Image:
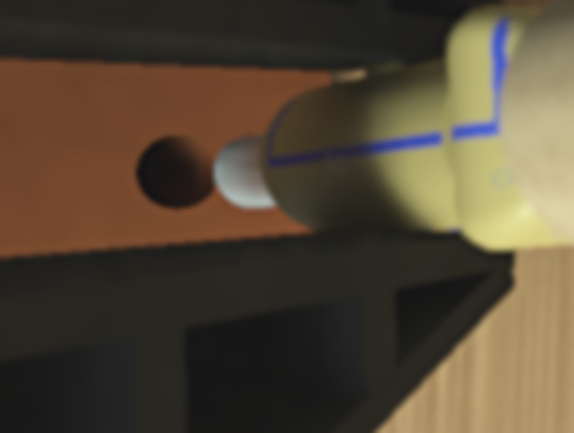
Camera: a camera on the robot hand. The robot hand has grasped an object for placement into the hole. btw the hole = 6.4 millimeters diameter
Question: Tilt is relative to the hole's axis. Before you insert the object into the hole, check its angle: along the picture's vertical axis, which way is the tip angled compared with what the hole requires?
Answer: Down
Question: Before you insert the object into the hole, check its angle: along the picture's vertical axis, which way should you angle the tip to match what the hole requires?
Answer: Up
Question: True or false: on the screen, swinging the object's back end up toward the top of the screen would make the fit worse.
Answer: True
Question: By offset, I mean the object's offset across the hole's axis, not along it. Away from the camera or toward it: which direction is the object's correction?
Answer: Toward the camera.
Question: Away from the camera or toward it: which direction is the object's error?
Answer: Away from the camera.
